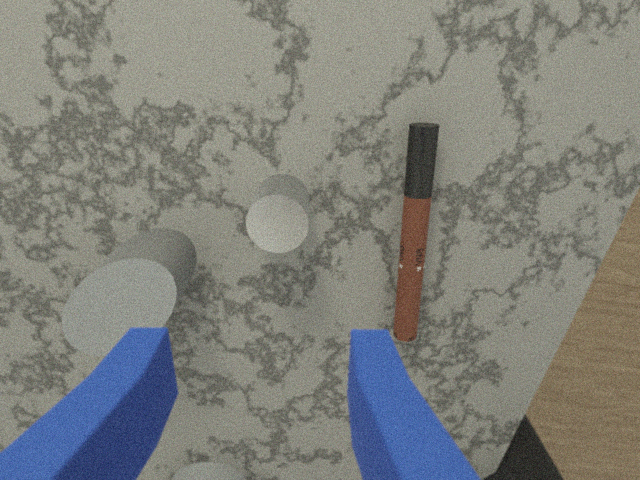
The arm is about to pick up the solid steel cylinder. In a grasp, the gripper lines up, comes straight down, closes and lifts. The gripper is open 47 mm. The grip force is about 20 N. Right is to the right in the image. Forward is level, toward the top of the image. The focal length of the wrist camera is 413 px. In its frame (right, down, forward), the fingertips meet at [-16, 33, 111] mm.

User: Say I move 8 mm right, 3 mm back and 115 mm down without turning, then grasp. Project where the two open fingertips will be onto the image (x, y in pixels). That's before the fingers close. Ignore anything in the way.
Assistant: [257, 217] and [346, 218]

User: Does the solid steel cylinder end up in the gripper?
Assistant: No

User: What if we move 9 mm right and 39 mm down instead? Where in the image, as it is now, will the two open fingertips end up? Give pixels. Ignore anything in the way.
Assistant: [234, 287] and [366, 288]

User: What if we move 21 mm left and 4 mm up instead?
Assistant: [86, 373] and [269, 375]

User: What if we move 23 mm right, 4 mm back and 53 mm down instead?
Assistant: [276, 277] and [397, 278]

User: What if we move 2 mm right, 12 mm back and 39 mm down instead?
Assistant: [218, 316] and [346, 317]

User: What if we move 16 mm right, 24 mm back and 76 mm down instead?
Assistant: [266, 290] and [368, 291]
